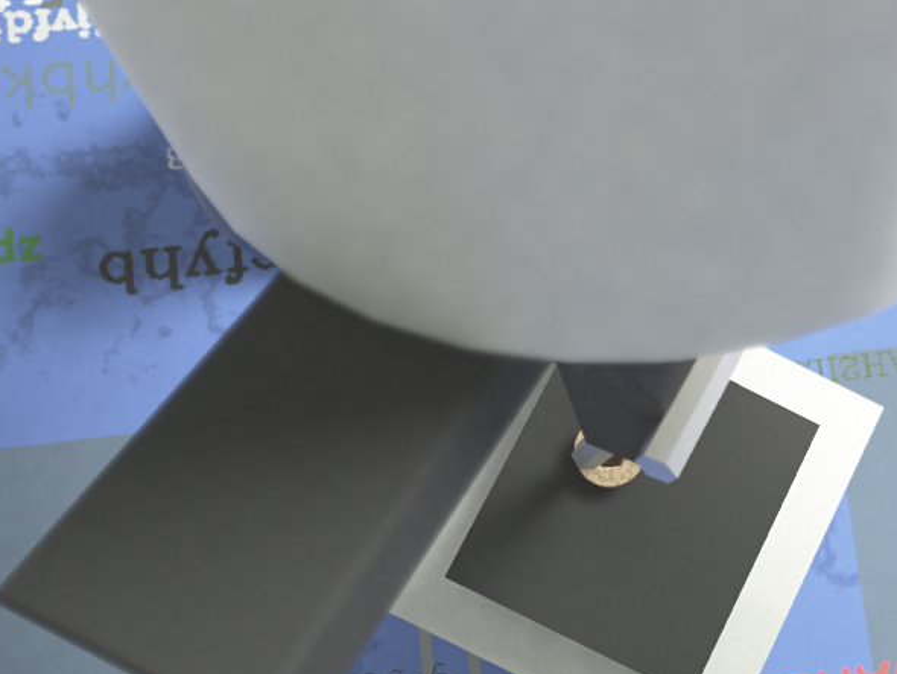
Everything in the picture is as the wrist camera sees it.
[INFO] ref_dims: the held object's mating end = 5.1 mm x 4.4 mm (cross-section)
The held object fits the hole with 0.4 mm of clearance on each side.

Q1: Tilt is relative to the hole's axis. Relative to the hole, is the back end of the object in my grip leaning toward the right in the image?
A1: Yes
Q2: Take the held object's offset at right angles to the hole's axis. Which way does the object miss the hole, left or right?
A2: left
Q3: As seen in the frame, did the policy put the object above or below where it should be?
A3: Below
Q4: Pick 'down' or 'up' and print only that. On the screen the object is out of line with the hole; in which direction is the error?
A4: down
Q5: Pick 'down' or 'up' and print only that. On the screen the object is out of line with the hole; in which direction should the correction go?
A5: up
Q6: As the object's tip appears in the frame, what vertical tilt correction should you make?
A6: Tip tilted up
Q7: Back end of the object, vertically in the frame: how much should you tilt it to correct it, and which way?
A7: 9.5°, down
